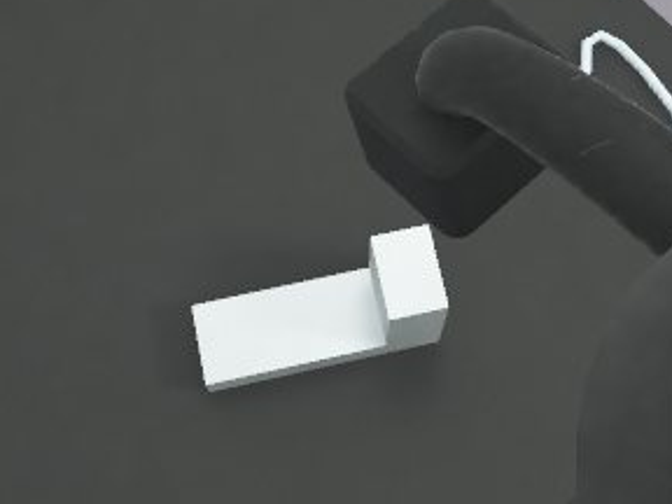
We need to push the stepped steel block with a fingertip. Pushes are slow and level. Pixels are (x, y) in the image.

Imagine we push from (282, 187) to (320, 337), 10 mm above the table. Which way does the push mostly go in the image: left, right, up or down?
down

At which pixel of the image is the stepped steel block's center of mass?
(351, 309)

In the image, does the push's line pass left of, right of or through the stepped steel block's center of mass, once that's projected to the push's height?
Left of it

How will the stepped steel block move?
It slides, and turns counterclockwise by about 40° (seen from above).
